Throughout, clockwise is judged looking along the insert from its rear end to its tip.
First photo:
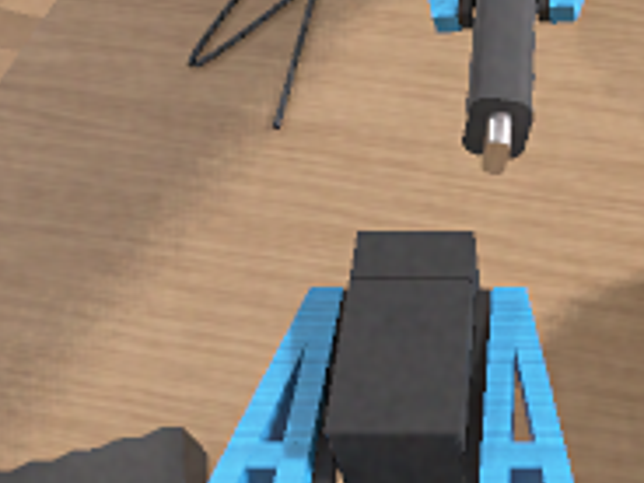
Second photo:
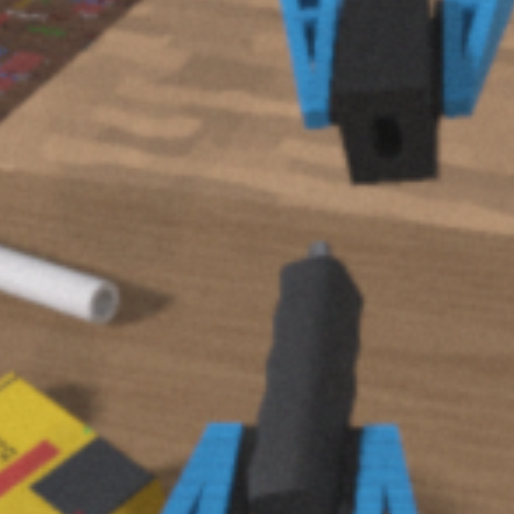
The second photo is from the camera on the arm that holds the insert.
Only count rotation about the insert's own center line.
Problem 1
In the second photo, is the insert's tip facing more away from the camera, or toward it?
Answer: Away
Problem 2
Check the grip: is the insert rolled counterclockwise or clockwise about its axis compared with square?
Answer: Counterclockwise
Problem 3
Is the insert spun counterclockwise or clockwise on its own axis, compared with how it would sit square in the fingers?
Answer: Counterclockwise
